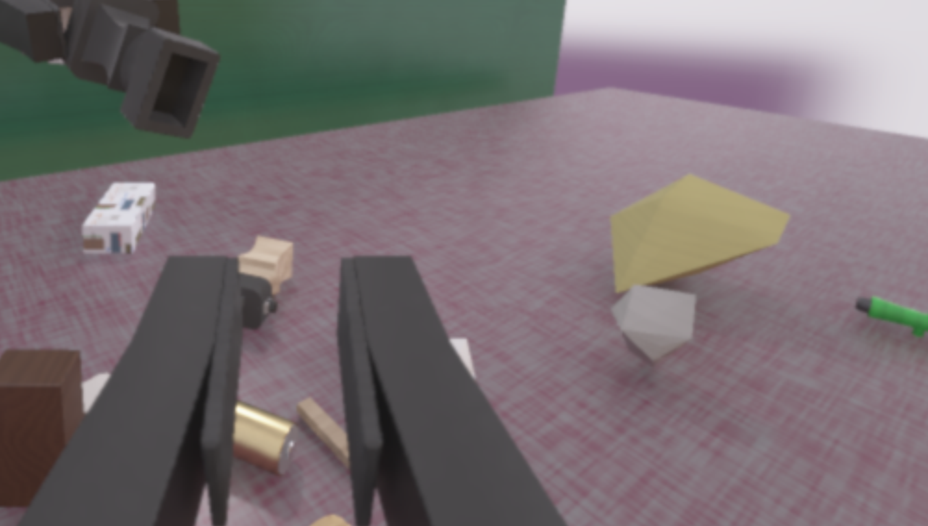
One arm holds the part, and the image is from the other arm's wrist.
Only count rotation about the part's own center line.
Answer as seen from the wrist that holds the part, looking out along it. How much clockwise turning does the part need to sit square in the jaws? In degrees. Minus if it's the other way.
25
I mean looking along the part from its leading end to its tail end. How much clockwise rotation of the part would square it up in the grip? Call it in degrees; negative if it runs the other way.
-25
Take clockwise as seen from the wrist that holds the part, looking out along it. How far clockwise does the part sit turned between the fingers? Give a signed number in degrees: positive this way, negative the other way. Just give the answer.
-25
